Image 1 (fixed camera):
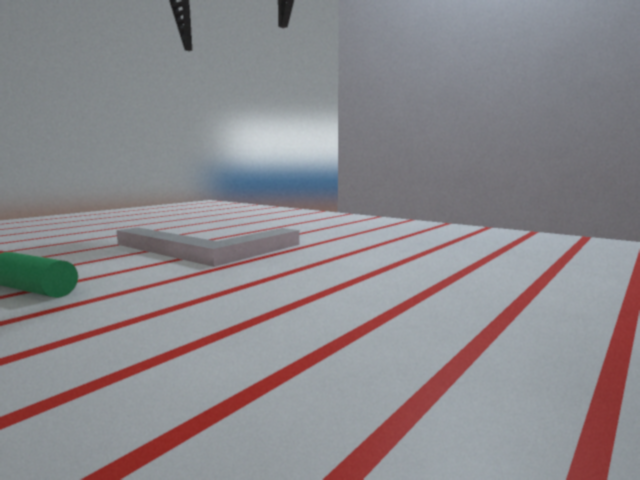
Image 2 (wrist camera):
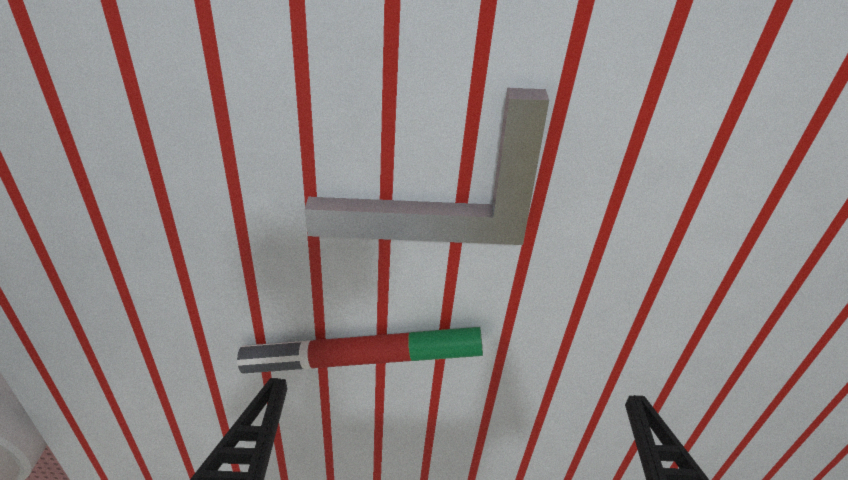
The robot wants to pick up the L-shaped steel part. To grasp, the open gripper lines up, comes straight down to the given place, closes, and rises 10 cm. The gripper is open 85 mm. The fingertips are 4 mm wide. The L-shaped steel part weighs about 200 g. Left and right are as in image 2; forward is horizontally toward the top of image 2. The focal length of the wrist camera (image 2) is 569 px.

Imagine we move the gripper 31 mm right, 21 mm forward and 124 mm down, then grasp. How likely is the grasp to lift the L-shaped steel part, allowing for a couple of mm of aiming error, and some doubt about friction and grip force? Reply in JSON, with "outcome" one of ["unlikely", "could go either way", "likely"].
{"outcome": "could go either way"}

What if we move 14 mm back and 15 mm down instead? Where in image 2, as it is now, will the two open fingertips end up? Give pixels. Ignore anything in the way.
(305, 369) and (602, 384)

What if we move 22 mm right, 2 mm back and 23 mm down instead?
(381, 323) and (682, 337)

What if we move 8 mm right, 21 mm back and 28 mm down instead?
(341, 348) and (614, 361)
